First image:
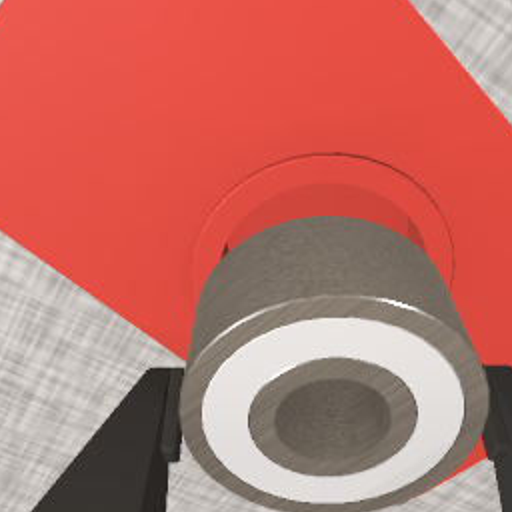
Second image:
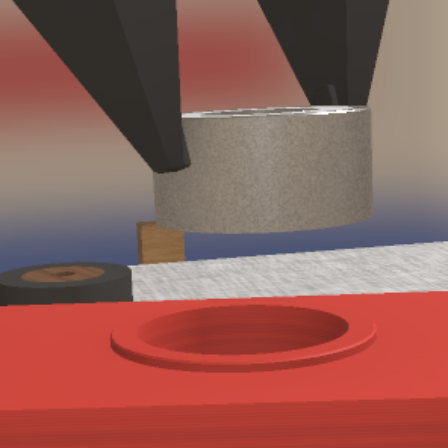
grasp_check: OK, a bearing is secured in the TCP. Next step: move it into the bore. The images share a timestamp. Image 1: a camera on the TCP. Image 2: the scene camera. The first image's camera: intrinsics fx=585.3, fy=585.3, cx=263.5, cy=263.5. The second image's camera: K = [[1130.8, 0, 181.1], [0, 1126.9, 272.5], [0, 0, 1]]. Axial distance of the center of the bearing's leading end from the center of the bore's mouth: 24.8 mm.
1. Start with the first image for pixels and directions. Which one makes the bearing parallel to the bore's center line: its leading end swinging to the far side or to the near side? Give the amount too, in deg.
Far side, 1 deg
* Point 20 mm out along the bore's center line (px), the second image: [238, 238]
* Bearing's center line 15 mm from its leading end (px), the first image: [328, 385]
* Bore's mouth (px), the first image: [322, 279]
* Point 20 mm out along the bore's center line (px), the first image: [330, 335]
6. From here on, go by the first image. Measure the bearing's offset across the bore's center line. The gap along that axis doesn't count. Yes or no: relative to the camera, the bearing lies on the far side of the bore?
No
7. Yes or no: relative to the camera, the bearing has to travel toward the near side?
No
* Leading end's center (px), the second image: [263, 217]
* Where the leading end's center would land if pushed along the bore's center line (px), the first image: [313, 259]
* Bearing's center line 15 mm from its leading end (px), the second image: [260, 148]
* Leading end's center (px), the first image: [321, 328]
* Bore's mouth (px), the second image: [242, 327]
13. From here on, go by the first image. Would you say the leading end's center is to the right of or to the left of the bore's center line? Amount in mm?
Left, 1.6 mm
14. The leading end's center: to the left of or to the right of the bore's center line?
Left
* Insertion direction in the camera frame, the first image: [0.01, -0.52, 0.85]
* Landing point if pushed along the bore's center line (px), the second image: [267, 329]
